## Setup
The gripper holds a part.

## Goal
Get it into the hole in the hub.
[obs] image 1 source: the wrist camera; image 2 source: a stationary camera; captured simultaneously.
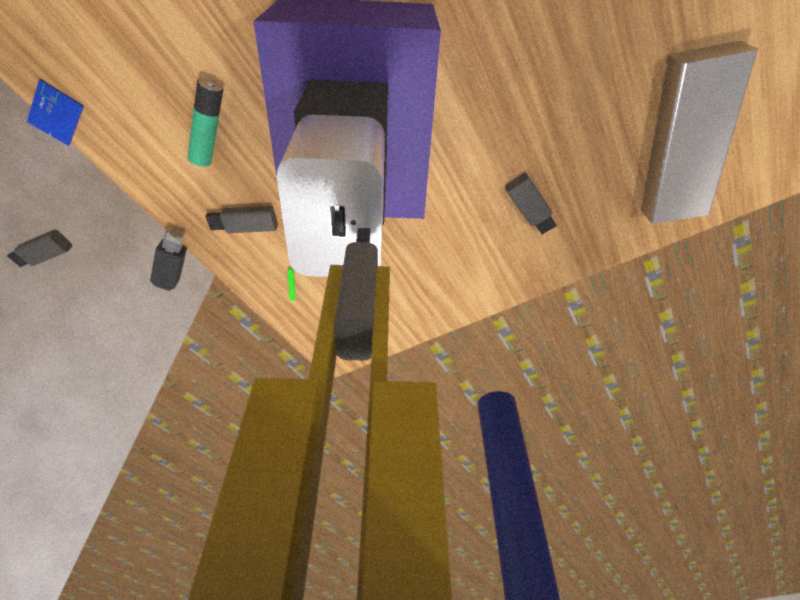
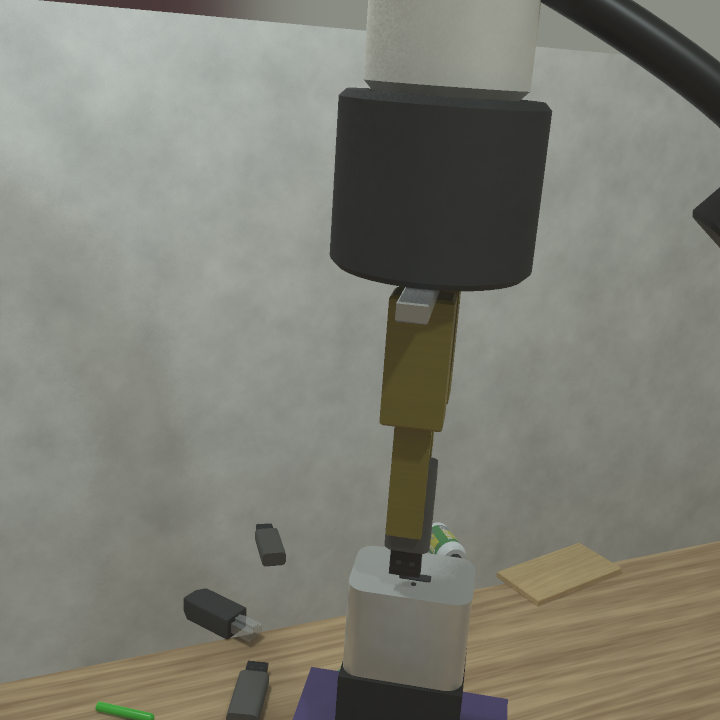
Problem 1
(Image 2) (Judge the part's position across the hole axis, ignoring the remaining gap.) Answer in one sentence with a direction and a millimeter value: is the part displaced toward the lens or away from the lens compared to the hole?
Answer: It is displaced 9.4 mm toward the lens.
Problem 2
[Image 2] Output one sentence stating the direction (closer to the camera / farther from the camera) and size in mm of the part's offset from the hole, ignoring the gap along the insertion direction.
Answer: The part is 9.4 mm closer to the camera.
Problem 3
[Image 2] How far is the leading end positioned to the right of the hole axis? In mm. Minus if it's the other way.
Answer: -4.2
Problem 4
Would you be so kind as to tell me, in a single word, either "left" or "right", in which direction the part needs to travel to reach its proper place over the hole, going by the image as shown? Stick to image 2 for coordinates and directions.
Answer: right
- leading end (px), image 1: x=364, y=242
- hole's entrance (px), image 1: x=338, y=221
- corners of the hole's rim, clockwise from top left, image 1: x=329, y=205, x=344, y=206, x=346, y=236, x=332, y=236
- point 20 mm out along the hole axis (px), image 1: x=332, y=254
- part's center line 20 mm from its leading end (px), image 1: x=360, y=277
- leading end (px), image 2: x=404, y=573
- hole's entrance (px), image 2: x=415, y=577
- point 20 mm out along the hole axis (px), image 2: x=419, y=532
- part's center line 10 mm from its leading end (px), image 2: x=406, y=550
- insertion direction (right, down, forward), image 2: [-0.07, 0.95, 0.30]
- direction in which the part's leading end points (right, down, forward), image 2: [-0.07, 0.95, 0.30]
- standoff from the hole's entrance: 7.0 mm
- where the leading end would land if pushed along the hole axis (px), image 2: x=403, y=589
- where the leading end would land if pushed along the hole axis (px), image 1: x=365, y=231
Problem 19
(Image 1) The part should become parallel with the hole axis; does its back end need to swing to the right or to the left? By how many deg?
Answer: 0°
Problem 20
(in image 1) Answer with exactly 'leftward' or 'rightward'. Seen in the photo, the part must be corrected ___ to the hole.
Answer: leftward
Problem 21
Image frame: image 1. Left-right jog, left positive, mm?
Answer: 10.0 mm
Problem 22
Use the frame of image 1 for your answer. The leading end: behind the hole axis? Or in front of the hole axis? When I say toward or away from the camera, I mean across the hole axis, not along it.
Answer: behind
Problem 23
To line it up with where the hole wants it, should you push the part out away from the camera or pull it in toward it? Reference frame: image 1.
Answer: Pull in
